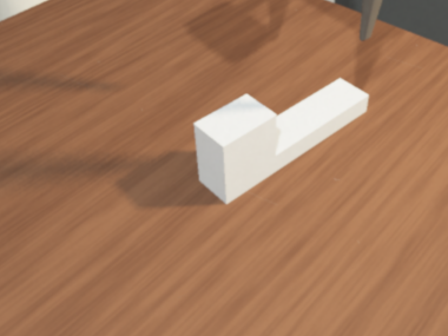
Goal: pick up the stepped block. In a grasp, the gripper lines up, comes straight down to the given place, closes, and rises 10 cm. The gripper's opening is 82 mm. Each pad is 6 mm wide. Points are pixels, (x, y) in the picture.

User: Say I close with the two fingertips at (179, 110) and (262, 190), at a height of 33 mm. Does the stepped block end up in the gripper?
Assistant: Yes
